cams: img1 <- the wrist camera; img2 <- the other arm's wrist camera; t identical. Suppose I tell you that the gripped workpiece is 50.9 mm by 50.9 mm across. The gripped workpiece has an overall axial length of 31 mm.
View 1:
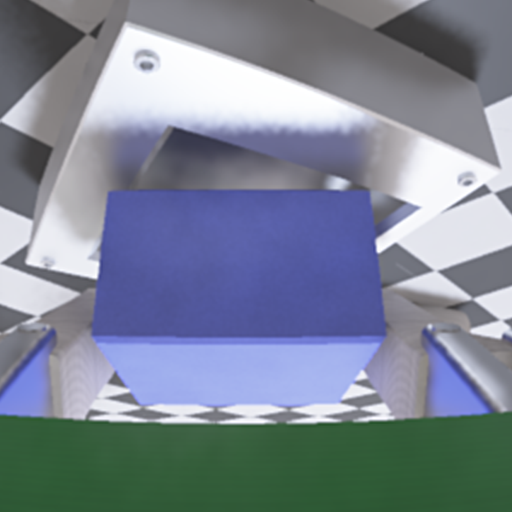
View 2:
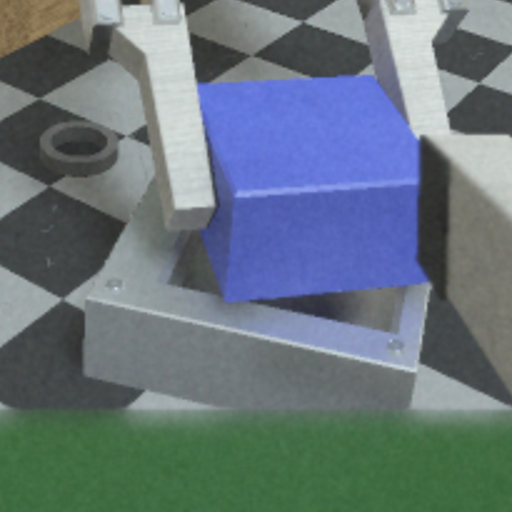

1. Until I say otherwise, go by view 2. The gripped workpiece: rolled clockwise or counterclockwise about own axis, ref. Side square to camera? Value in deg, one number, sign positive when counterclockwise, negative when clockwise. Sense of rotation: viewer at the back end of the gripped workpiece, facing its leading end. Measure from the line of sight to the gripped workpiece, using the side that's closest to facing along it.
20

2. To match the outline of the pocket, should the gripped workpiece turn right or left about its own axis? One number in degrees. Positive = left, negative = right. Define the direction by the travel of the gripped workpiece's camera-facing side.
27

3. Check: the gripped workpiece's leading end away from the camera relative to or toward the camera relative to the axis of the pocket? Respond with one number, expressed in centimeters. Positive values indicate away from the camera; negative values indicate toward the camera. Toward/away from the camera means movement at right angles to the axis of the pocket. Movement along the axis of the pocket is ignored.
-0.1

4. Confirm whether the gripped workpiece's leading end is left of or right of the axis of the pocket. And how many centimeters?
0.0 cm
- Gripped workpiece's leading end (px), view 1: [238, 247]
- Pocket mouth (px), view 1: [241, 234]
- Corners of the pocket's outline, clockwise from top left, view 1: [174, 134], [410, 208], [282, 296], [94, 257]
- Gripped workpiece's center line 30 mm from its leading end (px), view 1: [238, 375]
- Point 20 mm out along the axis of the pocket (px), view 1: [241, 316]
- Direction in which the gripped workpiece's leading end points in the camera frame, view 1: [0.00, -0.89, 0.45]
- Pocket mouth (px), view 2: [297, 237]
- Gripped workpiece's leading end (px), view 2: [298, 232]
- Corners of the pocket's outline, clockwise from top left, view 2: [221, 163], [414, 200], [390, 327], [166, 278]
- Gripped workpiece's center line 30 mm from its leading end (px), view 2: [310, 132]
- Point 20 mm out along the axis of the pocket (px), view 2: [305, 172]
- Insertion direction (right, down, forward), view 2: [-0.06, 0.88, 0.47]
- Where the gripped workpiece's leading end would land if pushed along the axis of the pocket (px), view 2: [297, 240]
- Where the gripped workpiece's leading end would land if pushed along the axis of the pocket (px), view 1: [238, 237]
